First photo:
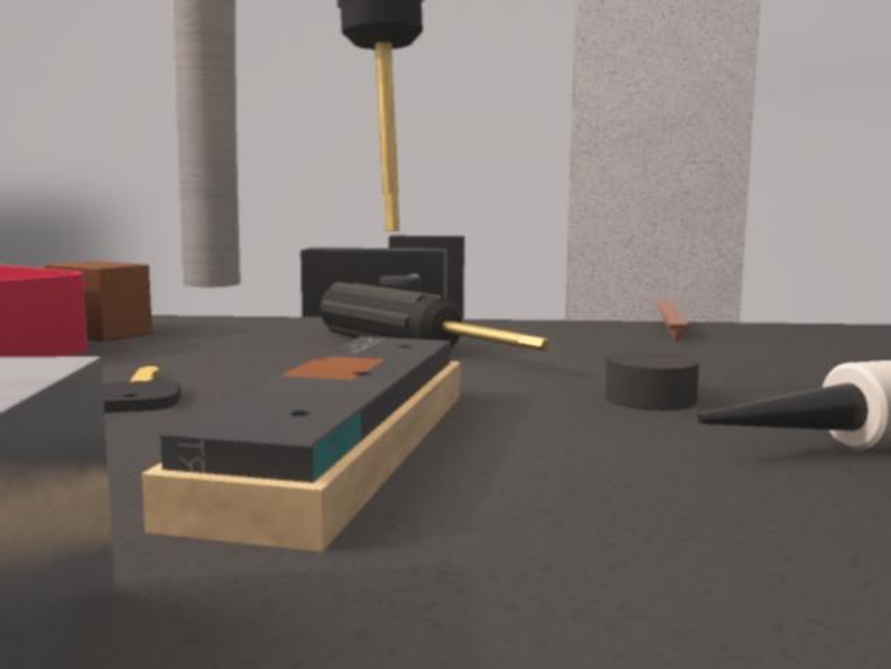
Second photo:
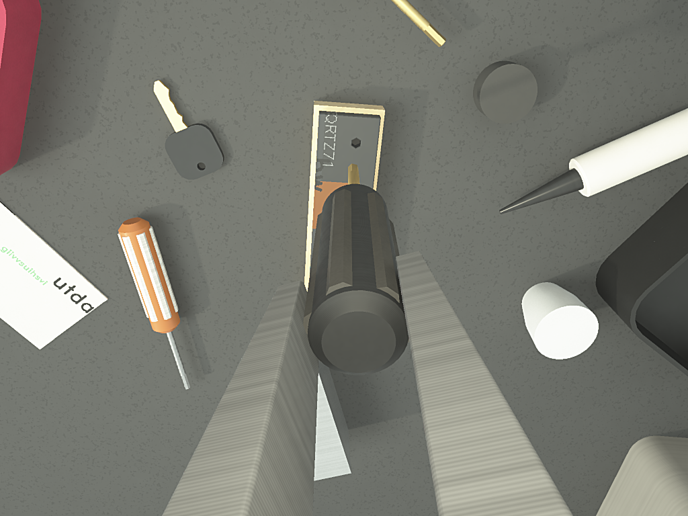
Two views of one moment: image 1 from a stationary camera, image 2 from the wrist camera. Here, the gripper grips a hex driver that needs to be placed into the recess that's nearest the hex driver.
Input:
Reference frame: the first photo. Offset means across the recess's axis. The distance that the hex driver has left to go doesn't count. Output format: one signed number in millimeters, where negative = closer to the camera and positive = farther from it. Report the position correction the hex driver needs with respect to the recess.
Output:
1.4
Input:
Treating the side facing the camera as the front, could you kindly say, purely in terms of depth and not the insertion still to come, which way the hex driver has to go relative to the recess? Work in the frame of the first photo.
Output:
Toward the back
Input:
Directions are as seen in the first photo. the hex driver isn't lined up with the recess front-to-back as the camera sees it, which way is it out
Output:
forward, toward the camera
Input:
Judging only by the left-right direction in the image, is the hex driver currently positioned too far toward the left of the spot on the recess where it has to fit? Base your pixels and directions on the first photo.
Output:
Yes
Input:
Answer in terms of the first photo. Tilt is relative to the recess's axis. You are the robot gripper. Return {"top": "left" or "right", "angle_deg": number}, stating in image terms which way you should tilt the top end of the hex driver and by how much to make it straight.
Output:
{"top": "right", "angle_deg": 2.7}
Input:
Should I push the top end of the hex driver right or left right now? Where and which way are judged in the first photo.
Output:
Right
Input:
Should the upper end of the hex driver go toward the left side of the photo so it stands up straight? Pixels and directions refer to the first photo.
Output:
No
